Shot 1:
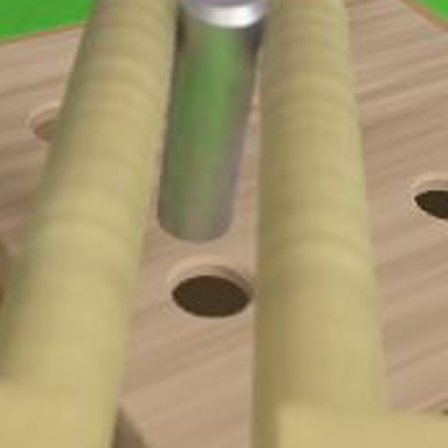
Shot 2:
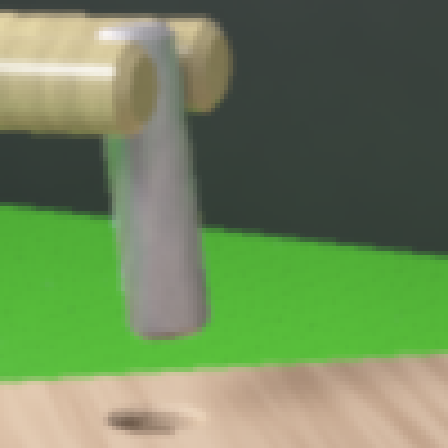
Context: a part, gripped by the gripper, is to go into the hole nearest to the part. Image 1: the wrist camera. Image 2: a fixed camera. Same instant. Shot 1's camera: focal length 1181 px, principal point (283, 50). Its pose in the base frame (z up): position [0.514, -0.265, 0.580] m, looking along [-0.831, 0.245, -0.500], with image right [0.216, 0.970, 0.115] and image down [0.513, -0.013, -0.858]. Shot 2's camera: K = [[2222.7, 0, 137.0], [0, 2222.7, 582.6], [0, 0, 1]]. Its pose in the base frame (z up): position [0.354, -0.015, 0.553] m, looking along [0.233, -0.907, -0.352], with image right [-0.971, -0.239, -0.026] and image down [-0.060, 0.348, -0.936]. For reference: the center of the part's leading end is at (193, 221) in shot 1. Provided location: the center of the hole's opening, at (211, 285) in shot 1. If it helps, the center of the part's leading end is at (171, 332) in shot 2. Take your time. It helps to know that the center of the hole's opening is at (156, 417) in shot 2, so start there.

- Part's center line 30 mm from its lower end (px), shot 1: (222, 9)
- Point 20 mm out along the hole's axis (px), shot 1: (226, 148)
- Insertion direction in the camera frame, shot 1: [-0.11, 0.86, 0.50]
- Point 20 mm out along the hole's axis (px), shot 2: (151, 234)
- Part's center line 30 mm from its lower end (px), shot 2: (134, 49)
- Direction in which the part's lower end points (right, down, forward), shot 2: [0.13, 0.94, 0.33]
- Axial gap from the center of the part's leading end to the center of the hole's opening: 9 mm
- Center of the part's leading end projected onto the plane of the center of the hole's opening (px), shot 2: (173, 411)
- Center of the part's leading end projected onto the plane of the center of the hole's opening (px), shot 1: (188, 279)

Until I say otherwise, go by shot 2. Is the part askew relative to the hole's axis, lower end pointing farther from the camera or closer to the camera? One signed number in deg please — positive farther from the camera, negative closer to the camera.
-1

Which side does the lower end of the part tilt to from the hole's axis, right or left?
Right

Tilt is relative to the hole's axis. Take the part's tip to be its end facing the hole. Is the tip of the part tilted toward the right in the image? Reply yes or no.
yes

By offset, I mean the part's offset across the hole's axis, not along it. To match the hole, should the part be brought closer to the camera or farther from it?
Closer

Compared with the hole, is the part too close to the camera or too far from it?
Too far

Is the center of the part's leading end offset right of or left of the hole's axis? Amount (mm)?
Right, 2 mm

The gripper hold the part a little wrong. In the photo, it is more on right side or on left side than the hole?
Right side

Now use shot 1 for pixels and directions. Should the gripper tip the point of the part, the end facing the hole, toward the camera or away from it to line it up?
Toward the camera

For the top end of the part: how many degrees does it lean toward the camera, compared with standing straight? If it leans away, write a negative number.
+6°

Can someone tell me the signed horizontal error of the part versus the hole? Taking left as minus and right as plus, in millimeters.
-3 mm

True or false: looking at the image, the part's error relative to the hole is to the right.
False
